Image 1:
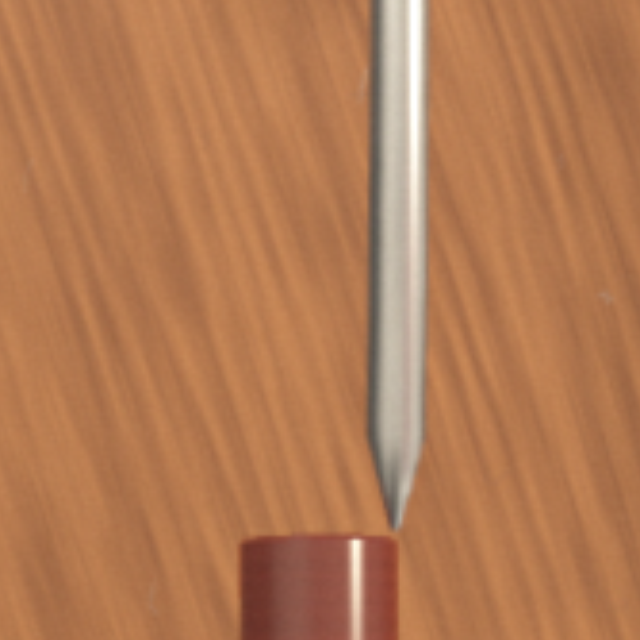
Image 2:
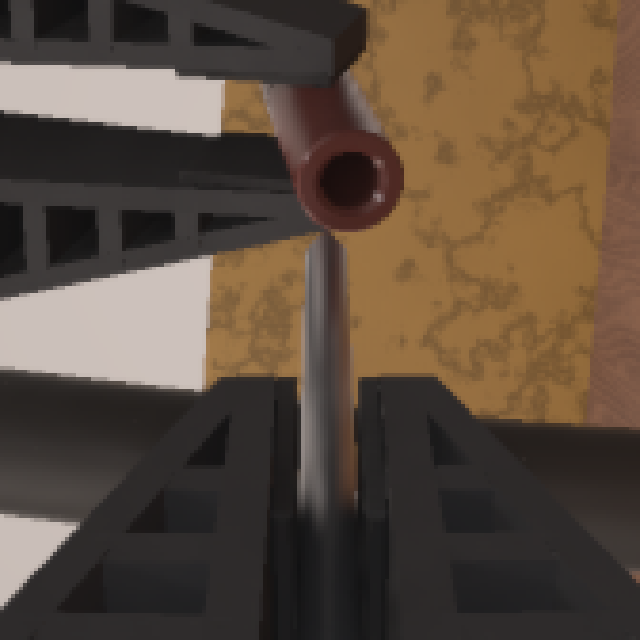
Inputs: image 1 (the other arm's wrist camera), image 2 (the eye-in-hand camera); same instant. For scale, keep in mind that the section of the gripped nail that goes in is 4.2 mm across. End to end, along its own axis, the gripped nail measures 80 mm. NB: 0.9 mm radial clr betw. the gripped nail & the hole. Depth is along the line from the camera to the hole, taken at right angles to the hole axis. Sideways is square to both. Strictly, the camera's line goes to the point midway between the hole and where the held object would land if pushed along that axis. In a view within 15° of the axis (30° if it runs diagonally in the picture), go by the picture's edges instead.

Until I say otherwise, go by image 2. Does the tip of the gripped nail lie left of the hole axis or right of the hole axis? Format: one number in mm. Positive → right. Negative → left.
-4.3
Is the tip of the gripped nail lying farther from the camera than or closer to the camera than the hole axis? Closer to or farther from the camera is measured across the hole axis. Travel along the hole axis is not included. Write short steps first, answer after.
Image 2: tip at (326, 232), hole at (351, 182)
Image 1: tip at (394, 530), hole at (318, 538)
Let g be the gap along the axis, d the offset away from image 2's camera, and s the offset to the right in image 2
s ≈ -4.3 mm
In image 2 it looks 3.6 mm out along the axis: 0.36 g + 0.93 d + 0.03 s = 3.6
In image 1 it looks 0.5 mm out along the axis: 1.0 g - 0.02 d - 0.05 s = 0.5
Solving: g = 0.4 mm, d = 3.9 mm
So: farther
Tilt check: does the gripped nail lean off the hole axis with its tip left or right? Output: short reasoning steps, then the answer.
Tip at (326, 232)
50 mm back along its center line: (328, 486)
If it were straight, that would be at (416, 472)
The difference has a component of 87.1 px left
At about 13.47 px/mm, that's 87.1 / 13.47 = 6.5 mm
Its rear end leans asin(6.5 / 50) = 7° that way, so its tip points right
So: right
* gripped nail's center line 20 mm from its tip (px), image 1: (398, 234)
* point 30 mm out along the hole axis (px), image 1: (314, 119)
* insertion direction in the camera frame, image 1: [0.01, 1.00, -0.01]
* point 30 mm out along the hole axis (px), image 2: (403, 299)
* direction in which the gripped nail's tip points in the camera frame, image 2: [-0.03, -0.35, 0.94]
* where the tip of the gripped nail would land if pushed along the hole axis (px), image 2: (325, 231)
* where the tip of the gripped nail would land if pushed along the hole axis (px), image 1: (394, 536)
